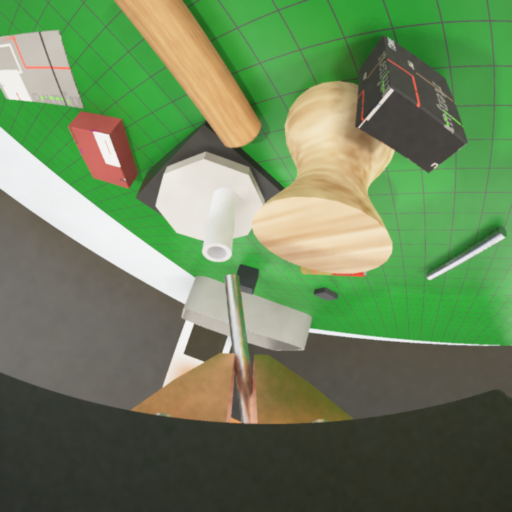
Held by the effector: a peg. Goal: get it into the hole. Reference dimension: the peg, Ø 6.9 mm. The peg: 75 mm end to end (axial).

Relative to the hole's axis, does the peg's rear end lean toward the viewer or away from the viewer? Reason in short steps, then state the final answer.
If it were straight, the peg would be seen about 56° from end-on
It's seen about 68° from end-on
Its rear end leans 68 - 56 = 12° away from the viewer, so its tip points toward the viewer
Final answer: Away
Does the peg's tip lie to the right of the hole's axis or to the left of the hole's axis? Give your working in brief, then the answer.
Tip at [231, 277], hole at [216, 252]
Gap along the axis ≈ 3.4 mm
Pushed straight in, it lands at [232, 271]
Its miss has a component of 17.2 px to the right
Scale that way ≈ 2.2 px/mm
Offset = 17.2 / 2.2 = 7.8 mm
Final answer: Right
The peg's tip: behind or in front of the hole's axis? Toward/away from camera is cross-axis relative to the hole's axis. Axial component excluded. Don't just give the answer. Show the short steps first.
Tip at [231, 277], hole at [216, 252]
Gap along the axis ≈ 3.4 mm
Pushed straight in, it lands at [232, 271]
Its miss has a component of 16.7 px away from the viewer
Scale that way ≈ 1.33 px/mm
Offset = 16.7 / 1.33 = 12.6 mm
Final answer: Behind
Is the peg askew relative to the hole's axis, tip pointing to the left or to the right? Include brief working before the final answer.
Tip at [231, 277]
50 mm back along its center line: [245, 386]
If it were straight, that would be at [223, 384]
The difference has a component of 23.3 px to the right
At about 2.51 px/mm, that's 23.3 / 2.51 = 9.3 mm
Its rear end leans asin(9.3 / 50) = 11° that way, so its tip points to the left
Final answer: Left
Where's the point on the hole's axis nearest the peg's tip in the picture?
[216, 258]
